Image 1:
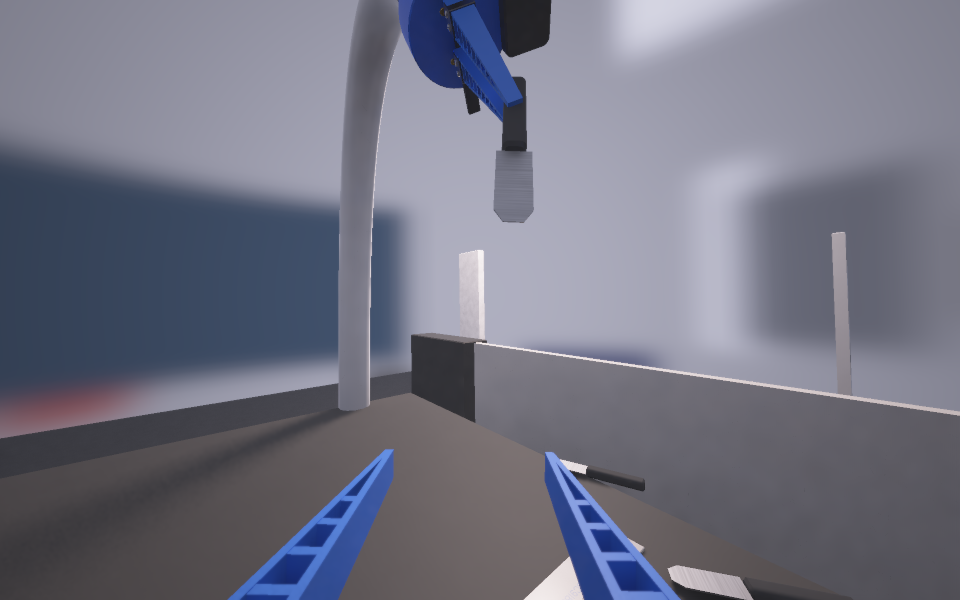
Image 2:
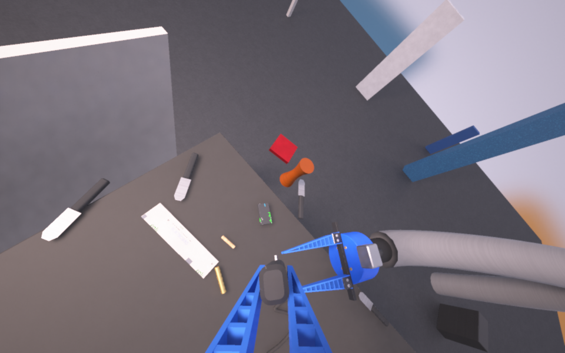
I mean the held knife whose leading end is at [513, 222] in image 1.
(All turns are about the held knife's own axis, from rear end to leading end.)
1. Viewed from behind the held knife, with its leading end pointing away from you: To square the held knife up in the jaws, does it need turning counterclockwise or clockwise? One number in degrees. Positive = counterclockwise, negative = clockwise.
-9
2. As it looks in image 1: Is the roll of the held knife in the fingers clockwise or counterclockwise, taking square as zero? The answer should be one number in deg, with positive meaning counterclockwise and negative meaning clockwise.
-9
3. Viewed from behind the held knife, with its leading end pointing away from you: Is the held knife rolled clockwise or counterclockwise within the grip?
counterclockwise
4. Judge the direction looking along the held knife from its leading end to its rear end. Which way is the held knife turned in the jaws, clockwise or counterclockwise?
clockwise
